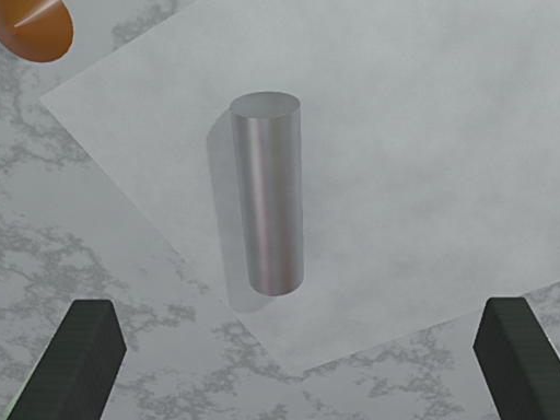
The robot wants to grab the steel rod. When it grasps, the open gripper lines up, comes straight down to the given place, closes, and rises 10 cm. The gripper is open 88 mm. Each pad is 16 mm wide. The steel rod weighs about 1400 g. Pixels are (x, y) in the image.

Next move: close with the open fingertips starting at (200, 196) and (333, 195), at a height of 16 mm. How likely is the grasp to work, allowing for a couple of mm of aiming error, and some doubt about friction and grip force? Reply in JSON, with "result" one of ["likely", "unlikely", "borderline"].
{"result": "borderline"}
